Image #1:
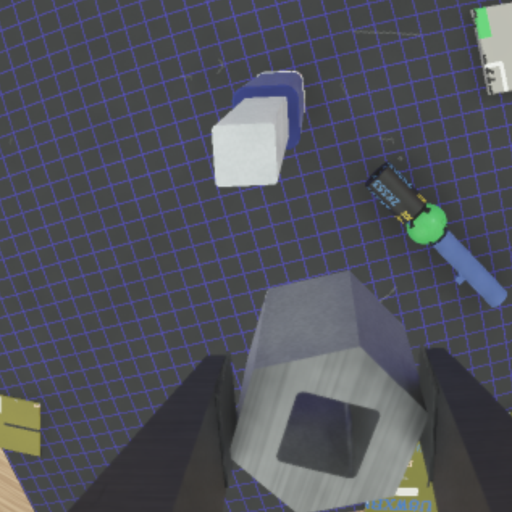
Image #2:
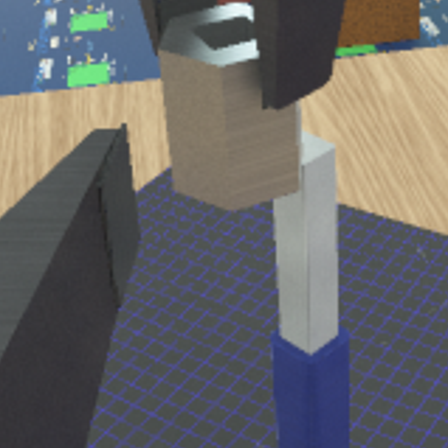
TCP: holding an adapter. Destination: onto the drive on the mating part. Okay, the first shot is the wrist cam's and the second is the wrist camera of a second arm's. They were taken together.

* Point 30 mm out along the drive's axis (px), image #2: [298, 44]
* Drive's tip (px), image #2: [302, 147]
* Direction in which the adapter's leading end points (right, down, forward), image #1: [0.03, -0.34, 0.94]
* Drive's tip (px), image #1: [244, 155]
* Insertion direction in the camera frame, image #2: [0.04, 0.91, 0.42]
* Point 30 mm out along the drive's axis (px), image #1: [227, 185]
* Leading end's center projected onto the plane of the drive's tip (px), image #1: [323, 313]
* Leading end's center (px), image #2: [239, 172]
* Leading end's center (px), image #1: [324, 343]
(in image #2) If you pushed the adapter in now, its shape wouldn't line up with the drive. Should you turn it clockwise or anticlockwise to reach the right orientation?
Turn it anticlockwise.
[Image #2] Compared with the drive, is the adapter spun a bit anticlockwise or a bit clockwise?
clockwise
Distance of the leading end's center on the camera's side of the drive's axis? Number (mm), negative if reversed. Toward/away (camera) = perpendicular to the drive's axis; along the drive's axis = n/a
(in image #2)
35
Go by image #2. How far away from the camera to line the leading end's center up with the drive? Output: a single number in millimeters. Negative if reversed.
35
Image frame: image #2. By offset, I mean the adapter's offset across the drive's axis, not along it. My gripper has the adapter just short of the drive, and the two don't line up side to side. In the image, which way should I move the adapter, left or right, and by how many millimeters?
Right, 15 mm
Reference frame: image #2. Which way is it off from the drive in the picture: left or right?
Left
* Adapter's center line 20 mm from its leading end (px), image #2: [233, 94]
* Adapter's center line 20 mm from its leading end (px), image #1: [326, 391]
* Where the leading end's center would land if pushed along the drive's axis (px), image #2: [244, 227]
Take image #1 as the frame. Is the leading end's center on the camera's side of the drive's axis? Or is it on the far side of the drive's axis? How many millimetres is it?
32 mm to the far side
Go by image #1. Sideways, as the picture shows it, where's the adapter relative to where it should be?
Too far right
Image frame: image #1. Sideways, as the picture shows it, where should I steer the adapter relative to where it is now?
Further left
